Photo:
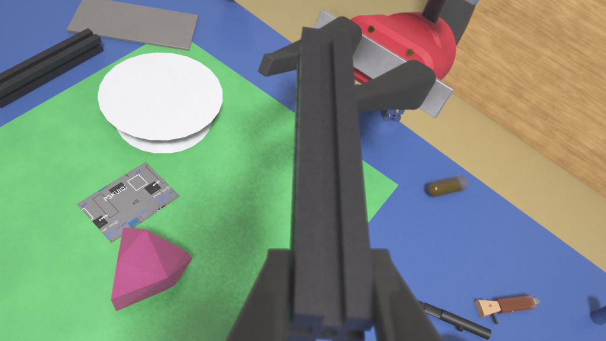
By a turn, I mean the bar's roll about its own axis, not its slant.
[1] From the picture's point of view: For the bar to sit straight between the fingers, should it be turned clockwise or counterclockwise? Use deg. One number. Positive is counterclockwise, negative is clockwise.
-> 8
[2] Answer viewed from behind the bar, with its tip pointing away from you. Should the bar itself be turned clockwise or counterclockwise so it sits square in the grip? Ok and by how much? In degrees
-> counterclockwise, 8°
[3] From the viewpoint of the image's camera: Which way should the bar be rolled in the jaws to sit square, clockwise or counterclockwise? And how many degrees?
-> counterclockwise, 8°
